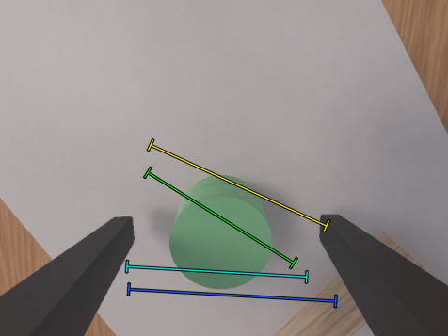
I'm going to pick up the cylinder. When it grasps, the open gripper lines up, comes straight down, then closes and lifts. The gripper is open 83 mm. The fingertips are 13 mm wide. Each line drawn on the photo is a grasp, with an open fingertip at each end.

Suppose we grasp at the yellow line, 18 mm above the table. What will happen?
A finger catches its edge, and pushes it aside.
